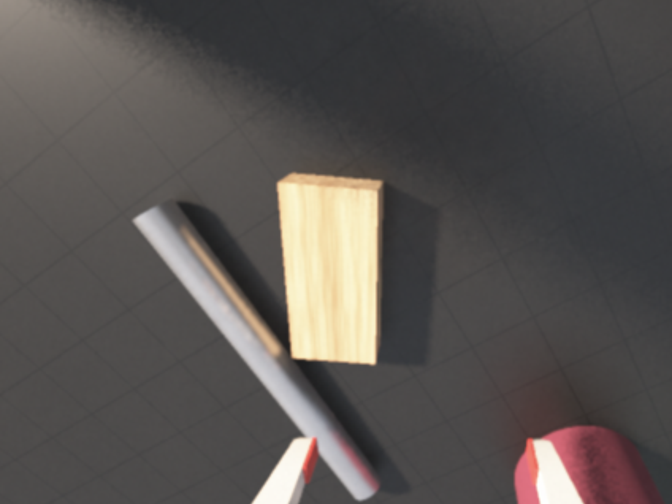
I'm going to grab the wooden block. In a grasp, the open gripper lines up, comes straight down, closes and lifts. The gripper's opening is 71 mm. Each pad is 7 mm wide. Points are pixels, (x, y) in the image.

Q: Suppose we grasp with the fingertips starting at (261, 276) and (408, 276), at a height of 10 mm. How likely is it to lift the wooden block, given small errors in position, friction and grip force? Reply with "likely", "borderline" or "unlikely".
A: likely
